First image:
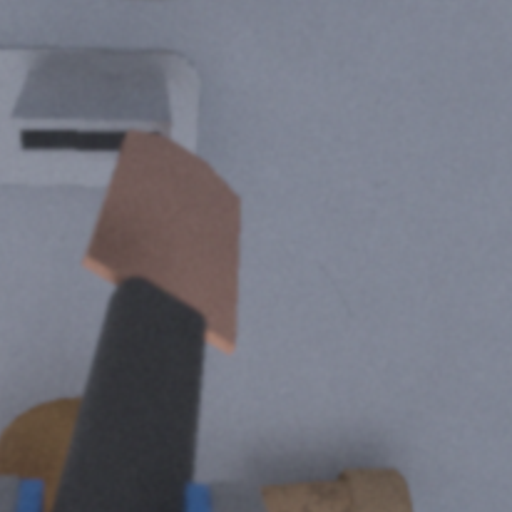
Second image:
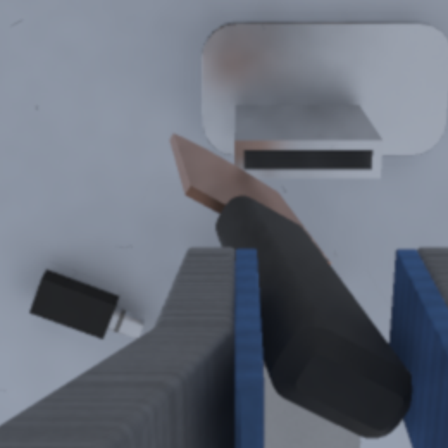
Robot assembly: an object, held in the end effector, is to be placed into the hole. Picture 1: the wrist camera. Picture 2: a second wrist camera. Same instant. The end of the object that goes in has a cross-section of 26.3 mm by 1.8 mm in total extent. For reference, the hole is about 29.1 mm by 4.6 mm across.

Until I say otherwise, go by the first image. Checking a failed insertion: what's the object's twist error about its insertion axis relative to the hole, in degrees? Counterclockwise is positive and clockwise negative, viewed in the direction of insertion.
-31.1°
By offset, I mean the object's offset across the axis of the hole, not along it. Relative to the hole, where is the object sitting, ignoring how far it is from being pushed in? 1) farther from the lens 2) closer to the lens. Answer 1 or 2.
1
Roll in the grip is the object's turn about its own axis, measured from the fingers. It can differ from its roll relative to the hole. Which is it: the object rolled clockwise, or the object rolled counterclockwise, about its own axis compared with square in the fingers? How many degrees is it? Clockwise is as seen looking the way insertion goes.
clockwise, 30.8°
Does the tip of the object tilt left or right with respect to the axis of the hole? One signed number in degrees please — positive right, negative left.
7.3
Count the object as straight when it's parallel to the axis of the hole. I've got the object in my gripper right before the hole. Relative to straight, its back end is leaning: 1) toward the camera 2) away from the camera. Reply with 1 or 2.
2
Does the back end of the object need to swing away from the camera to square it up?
No
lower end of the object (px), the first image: (186, 151)
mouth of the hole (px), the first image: (90, 140)
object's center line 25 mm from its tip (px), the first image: (177, 205)
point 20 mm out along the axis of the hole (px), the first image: (86, 174)
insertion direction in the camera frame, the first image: [0.02, -0.40, 0.92]
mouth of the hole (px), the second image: (308, 159)
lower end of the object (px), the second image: (220, 159)
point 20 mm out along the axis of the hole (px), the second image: (315, 184)
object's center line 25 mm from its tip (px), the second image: (234, 183)
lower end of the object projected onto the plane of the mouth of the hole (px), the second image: (221, 156)
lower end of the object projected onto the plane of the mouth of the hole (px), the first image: (185, 146)
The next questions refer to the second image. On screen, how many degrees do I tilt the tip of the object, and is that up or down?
4.0°, up
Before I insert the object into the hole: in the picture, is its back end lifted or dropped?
Lifted
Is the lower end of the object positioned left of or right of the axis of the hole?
left
